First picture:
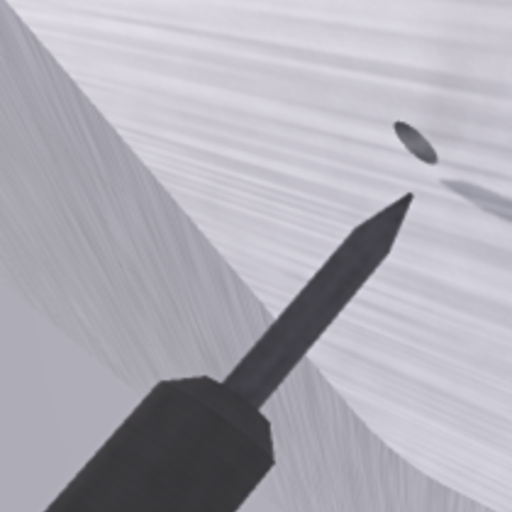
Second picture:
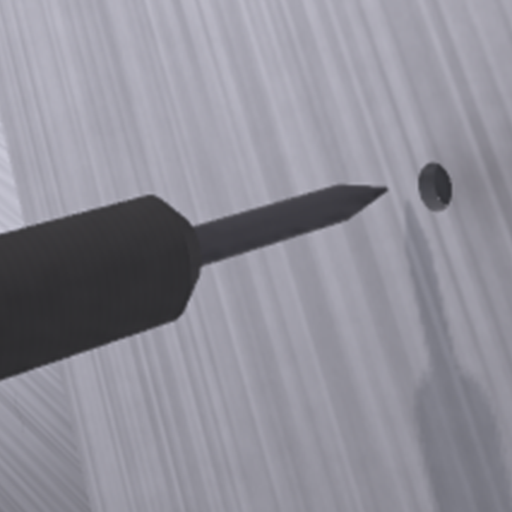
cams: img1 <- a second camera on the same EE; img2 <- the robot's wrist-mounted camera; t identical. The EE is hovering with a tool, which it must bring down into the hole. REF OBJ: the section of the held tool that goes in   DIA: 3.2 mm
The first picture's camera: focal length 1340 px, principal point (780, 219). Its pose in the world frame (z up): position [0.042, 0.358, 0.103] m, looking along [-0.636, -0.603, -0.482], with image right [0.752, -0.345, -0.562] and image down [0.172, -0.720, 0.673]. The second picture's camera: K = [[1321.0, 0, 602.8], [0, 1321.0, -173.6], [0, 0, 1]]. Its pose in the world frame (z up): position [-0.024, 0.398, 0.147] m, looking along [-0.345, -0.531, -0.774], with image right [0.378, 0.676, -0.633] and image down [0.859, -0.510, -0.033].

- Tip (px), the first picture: (411, 194)
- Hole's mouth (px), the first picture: (415, 143)
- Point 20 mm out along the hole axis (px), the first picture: (209, 335)
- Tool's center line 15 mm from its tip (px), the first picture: (280, 349)
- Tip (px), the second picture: (386, 189)
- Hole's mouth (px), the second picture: (434, 187)
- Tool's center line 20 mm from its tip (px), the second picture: (177, 252)
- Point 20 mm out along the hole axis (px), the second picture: (240, 234)
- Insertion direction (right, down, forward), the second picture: [0.63, 0.03, 0.77]
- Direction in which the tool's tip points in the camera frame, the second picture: [0.68, -0.04, 0.73]
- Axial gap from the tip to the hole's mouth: 1.9 mm
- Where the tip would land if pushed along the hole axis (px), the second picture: (402, 185)
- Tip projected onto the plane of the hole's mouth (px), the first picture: (428, 177)

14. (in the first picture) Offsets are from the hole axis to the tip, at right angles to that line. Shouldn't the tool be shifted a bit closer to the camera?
Yes

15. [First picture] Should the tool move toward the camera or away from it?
toward

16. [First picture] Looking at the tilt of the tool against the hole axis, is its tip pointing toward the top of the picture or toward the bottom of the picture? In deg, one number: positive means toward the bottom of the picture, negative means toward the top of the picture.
-6

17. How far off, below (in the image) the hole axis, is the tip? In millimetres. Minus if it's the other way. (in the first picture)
2.5

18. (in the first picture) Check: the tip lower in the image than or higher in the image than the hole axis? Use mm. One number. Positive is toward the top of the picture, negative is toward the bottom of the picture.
-2.5
